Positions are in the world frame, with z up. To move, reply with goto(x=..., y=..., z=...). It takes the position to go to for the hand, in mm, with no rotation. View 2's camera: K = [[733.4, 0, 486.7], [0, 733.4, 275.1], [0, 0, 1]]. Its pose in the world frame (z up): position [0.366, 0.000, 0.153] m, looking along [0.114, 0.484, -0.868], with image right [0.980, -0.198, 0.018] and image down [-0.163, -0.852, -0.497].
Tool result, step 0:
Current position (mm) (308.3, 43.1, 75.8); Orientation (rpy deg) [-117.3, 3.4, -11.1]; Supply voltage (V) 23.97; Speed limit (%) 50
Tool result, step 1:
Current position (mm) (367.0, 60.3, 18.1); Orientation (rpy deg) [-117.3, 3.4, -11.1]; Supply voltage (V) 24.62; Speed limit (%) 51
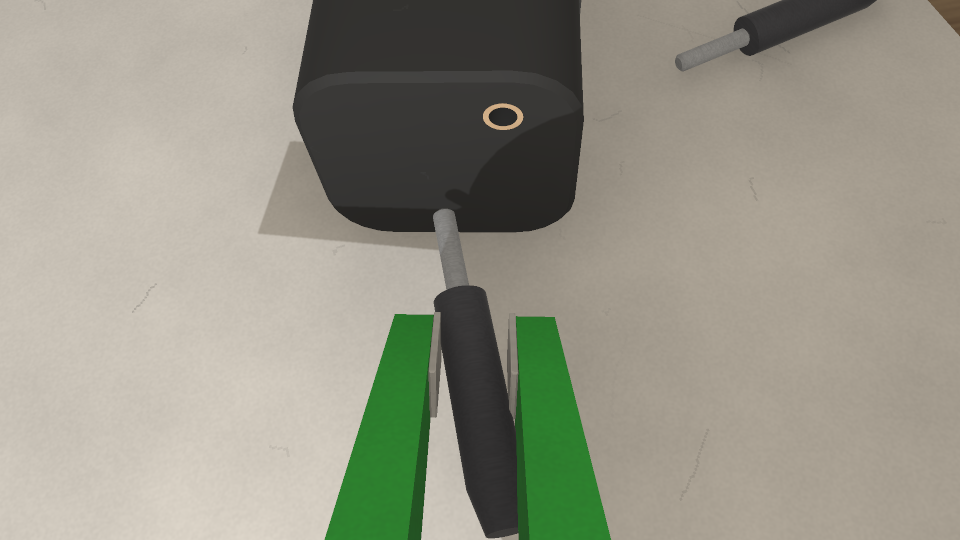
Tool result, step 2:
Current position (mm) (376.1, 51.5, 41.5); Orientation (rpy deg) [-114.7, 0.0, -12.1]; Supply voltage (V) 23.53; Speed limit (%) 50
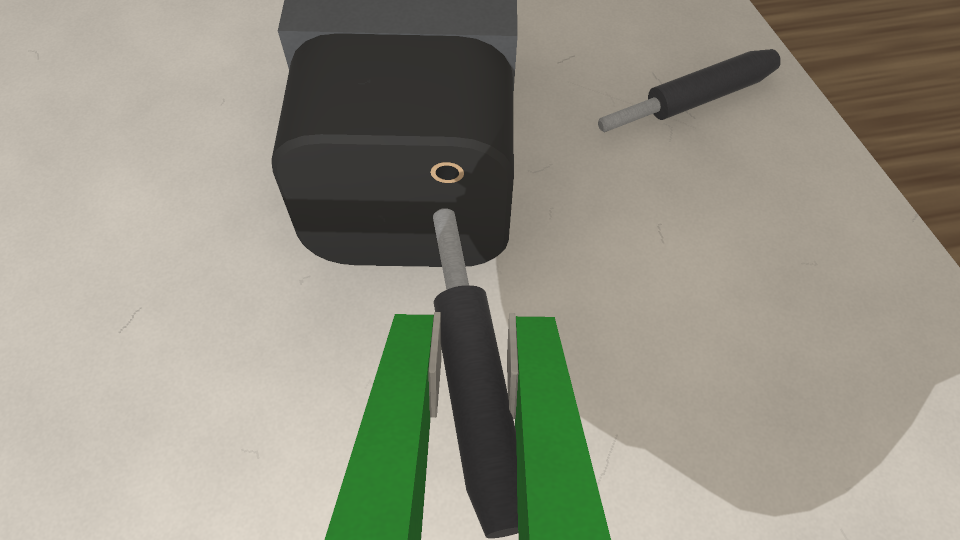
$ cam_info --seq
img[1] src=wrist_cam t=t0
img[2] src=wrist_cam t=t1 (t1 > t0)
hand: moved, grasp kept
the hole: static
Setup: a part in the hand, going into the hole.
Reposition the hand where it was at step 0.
goto(x=308.3, y=43.1, z=75.8)

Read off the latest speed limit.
50%
